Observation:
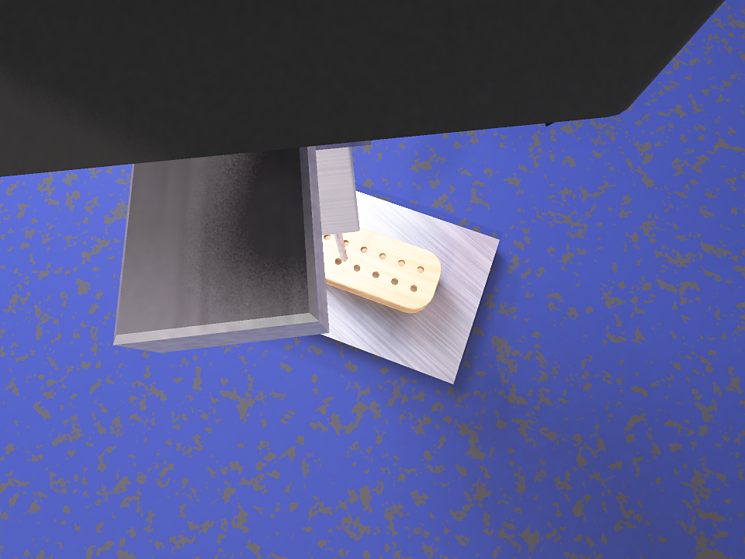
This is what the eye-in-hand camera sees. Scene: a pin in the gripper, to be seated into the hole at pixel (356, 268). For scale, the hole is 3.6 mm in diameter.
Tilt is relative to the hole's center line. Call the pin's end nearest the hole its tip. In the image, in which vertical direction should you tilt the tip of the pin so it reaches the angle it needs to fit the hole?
Up

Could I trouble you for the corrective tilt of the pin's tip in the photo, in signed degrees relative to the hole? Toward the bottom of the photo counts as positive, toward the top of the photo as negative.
-7.5°

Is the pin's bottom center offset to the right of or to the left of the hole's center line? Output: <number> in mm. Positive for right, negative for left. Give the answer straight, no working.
-4.1

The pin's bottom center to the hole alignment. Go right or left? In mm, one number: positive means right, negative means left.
+4.1

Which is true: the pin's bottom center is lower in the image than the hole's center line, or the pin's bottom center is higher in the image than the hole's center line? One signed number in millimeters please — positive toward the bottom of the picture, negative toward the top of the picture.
+0.4

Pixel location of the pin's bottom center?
(345, 261)

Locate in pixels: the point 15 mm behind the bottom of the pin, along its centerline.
(341, 249)

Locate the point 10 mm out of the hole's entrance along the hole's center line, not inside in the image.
(355, 263)

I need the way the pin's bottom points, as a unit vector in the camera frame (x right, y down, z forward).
[0.00, 0.30, 0.95]

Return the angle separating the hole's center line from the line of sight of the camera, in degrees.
12.5

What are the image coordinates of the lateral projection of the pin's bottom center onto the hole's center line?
(354, 260)

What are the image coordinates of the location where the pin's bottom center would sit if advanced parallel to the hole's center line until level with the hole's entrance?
(348, 268)
